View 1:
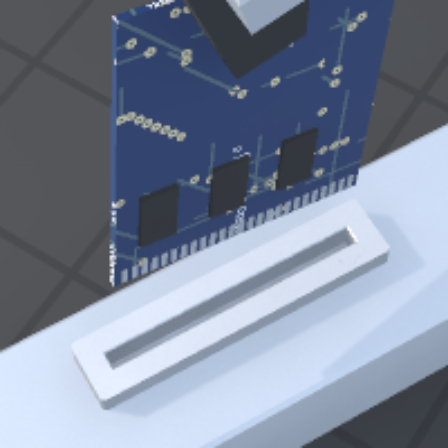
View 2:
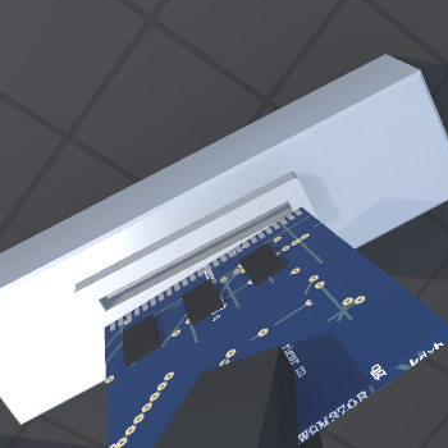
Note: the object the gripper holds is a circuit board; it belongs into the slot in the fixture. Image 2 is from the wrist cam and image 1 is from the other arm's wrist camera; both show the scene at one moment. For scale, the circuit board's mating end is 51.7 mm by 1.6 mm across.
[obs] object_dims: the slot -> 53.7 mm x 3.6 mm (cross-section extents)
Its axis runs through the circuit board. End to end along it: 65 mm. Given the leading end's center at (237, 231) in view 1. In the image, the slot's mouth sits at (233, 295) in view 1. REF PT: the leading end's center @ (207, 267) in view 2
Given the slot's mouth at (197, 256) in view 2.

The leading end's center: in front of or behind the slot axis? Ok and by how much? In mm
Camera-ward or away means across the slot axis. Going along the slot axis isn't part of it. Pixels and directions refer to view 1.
5.3 mm behind
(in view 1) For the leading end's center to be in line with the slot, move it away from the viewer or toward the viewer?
toward
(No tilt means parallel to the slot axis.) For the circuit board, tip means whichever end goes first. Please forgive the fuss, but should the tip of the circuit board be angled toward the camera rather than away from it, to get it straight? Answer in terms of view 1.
No
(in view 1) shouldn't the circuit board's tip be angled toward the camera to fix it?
no
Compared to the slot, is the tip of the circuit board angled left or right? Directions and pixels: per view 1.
Left.
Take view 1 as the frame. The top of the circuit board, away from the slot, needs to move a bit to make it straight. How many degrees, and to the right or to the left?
5° to the left
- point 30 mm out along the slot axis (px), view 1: (230, 218)
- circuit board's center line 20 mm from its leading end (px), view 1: (245, 161)
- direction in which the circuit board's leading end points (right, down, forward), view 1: [-0.08, 0.63, 0.77]
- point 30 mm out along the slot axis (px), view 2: (206, 324)
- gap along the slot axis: 15.8 mm
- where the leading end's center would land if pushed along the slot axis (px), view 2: (202, 237)
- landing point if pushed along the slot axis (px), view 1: (238, 271)
